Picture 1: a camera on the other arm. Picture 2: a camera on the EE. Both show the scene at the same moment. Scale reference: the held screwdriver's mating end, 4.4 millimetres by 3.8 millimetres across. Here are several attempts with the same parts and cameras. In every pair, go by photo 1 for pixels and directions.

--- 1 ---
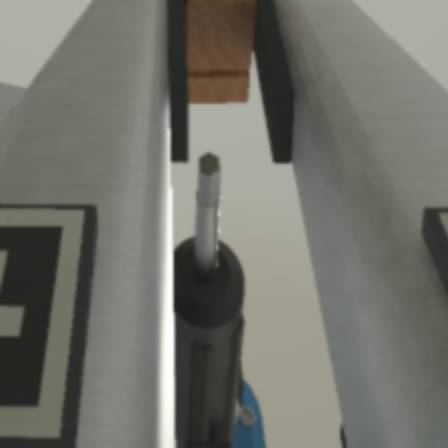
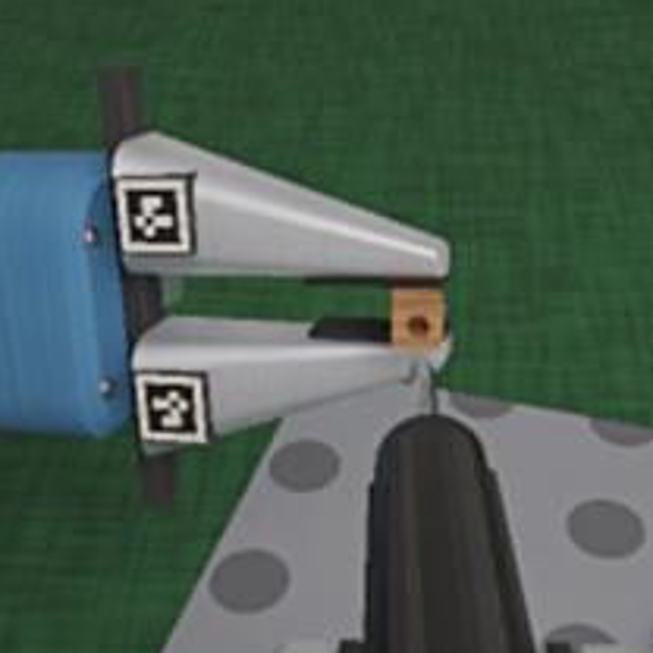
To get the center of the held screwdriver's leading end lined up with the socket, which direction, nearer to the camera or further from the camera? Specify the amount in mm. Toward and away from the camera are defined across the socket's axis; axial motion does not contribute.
0.0 mm
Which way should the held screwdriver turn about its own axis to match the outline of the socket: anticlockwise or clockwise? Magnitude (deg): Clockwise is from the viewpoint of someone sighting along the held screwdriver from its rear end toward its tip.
0 degrees
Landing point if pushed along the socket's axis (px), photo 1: (213, 72)

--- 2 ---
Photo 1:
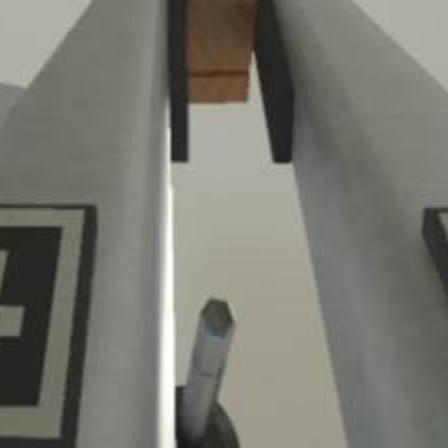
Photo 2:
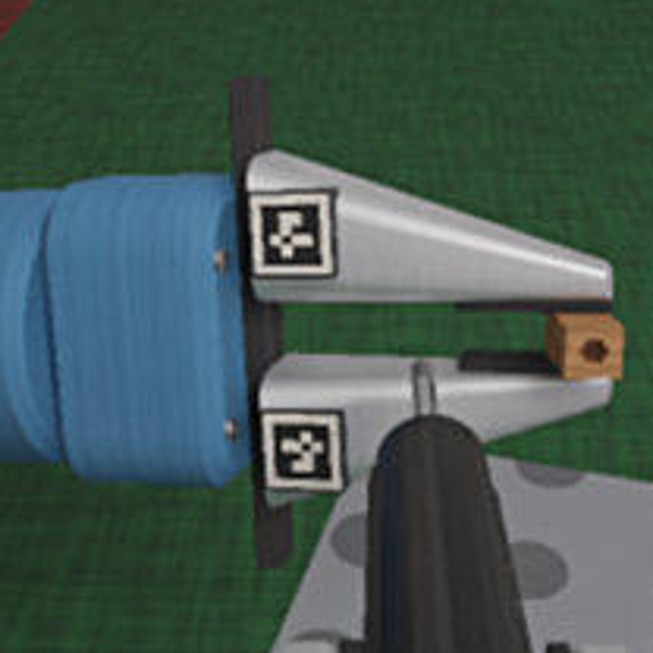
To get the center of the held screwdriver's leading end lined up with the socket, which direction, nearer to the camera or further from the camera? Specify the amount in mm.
Further, 31.3 mm
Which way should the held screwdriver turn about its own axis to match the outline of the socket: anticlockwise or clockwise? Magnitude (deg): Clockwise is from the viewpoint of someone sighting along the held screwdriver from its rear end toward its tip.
Anticlockwise, 19 degrees
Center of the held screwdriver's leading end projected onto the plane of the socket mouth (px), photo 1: (219, 311)

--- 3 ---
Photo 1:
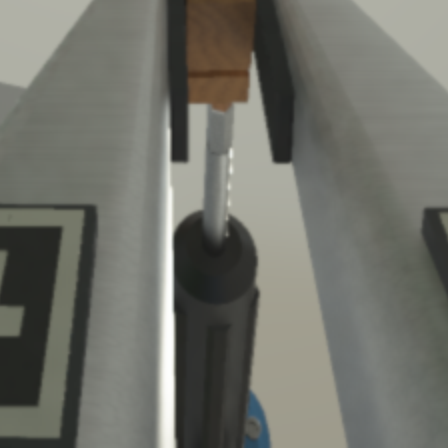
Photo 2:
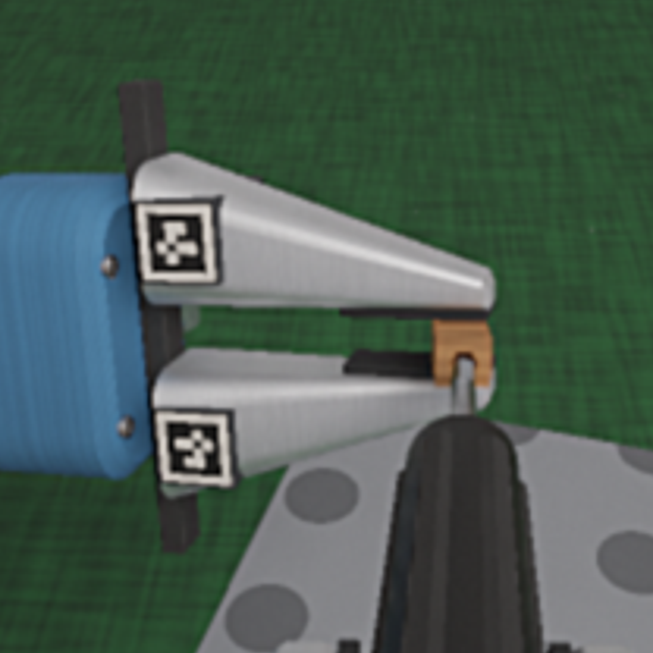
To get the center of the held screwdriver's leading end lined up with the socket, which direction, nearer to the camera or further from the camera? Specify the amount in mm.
Further, 0.2 mm
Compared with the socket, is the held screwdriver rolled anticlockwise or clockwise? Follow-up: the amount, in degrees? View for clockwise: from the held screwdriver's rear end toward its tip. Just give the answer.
Clockwise, 12 degrees
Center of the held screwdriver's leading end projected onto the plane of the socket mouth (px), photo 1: (222, 75)

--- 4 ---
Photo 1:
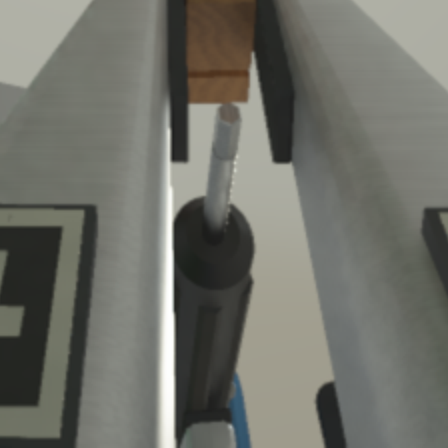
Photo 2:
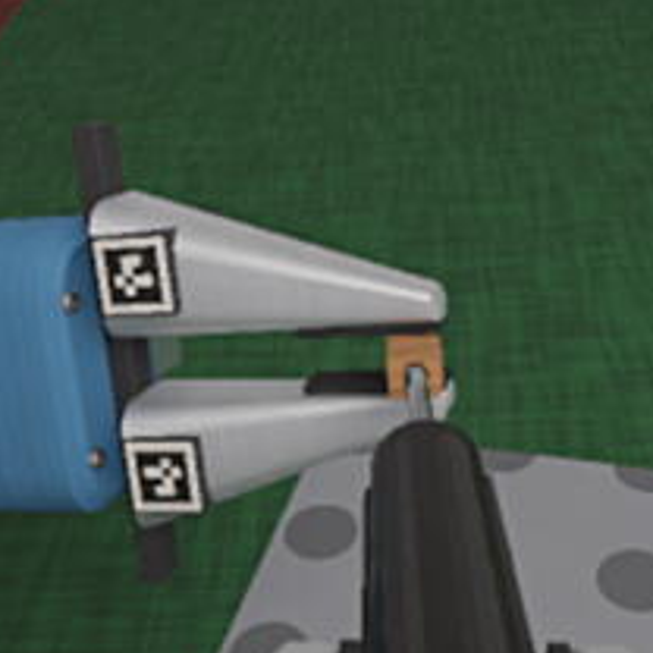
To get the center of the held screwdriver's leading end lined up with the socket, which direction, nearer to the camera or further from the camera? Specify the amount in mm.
Nearer, 0.5 mm
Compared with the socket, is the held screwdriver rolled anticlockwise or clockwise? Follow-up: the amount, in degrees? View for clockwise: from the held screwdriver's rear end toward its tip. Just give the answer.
Clockwise, 4 degrees
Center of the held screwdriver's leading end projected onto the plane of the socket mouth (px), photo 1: (231, 72)

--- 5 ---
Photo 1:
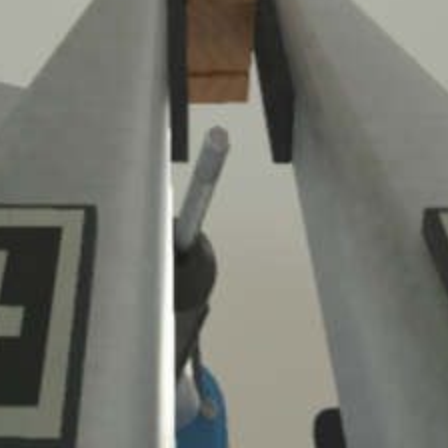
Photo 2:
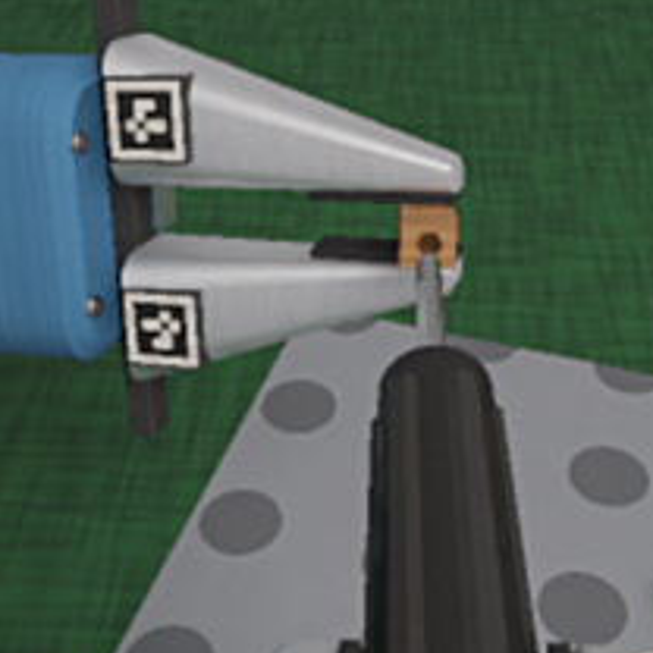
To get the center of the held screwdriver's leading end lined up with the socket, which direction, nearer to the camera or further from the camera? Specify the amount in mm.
Further, 0.5 mm
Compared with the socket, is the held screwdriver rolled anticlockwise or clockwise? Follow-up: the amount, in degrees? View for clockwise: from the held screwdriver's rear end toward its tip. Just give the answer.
Anticlockwise, 1 degree
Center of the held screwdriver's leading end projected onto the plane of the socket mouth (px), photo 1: (222, 76)
